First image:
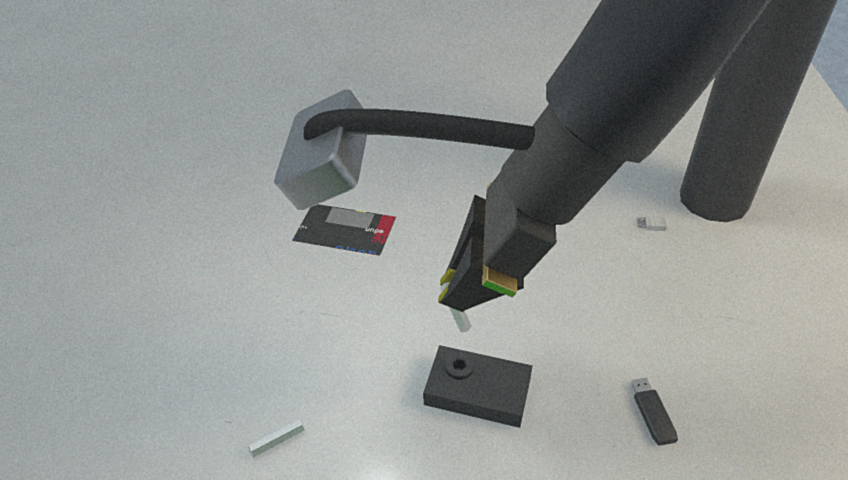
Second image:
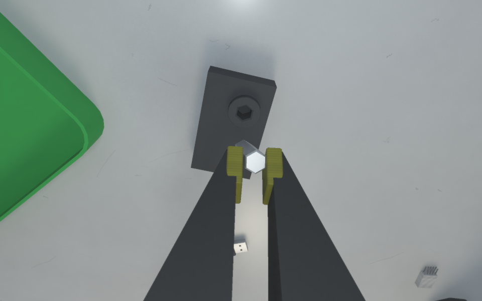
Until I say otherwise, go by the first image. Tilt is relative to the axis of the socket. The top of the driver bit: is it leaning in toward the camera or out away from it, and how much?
Out away from the camera, 7 degrees
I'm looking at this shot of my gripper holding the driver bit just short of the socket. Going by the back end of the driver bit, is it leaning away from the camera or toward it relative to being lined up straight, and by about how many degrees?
Away from the camera, 7°
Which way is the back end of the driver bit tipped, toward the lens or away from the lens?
Away from the lens
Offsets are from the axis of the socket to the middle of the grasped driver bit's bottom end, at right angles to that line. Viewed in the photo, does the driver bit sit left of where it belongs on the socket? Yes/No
No
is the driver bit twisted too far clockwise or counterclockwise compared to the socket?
counterclockwise
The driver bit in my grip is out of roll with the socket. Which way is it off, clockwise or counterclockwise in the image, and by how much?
Counterclockwise, by 11°.
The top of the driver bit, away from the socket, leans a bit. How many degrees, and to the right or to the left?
20° to the left
